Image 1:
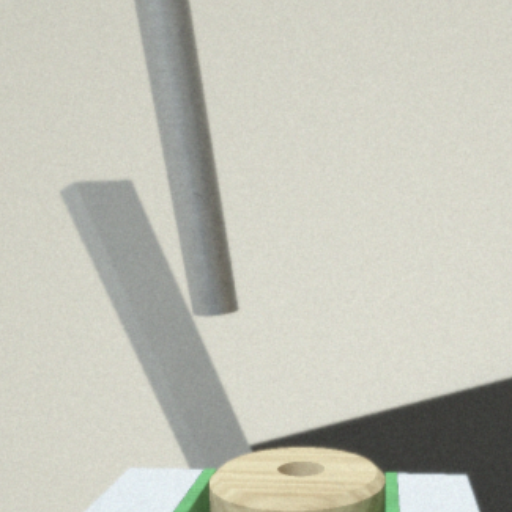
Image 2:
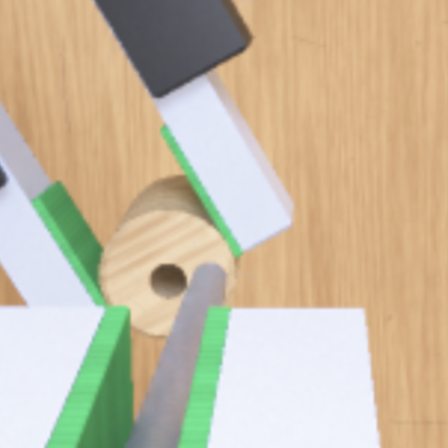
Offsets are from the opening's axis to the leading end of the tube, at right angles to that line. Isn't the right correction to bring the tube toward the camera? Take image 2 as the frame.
No
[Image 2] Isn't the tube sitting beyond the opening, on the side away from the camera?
No
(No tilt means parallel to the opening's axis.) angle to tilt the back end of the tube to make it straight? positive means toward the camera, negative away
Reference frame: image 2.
-8.9°
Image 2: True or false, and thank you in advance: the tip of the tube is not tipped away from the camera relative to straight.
False
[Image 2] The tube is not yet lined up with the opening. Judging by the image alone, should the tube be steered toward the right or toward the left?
Toward the left
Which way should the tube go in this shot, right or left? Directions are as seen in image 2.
It should go left.
